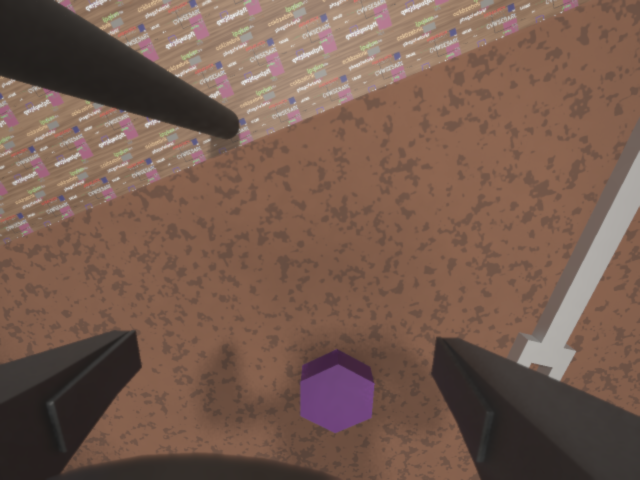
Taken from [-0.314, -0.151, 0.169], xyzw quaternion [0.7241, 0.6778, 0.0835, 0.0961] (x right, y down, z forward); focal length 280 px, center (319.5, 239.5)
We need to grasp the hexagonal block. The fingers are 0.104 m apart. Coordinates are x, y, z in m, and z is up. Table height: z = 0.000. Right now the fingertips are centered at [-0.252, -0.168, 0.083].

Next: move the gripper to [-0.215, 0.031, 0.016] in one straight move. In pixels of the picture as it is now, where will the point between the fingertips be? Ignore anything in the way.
[634, 316]

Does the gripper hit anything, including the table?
No.

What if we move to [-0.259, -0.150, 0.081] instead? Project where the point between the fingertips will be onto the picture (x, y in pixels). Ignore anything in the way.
[334, 326]

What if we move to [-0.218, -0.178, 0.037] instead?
[284, 351]

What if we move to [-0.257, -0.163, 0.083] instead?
[296, 337]

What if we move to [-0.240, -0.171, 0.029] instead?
[295, 308]
